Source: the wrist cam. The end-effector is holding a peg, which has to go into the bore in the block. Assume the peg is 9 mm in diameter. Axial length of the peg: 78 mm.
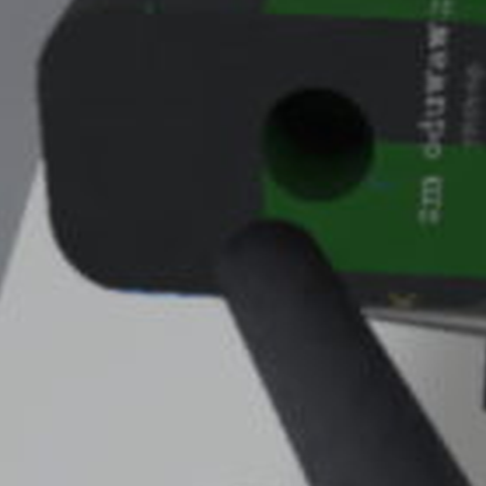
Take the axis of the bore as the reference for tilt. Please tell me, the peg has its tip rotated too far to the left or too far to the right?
Too far to the left.
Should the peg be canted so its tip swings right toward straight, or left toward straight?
Right
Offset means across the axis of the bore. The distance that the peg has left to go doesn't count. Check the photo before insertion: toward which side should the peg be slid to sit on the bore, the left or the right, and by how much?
The right, 1.3 mm
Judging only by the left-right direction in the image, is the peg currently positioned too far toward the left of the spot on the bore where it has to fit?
Yes
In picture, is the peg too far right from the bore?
No
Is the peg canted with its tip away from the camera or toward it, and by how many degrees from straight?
Tip away from the camera, 8°
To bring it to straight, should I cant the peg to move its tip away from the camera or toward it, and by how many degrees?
Tip toward the camera, 8°
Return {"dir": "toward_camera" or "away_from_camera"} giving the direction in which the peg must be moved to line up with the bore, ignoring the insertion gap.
{"dir": "toward_camera"}
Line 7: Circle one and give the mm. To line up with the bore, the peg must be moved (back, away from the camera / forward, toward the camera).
Forward, toward the camera, 6.8 mm
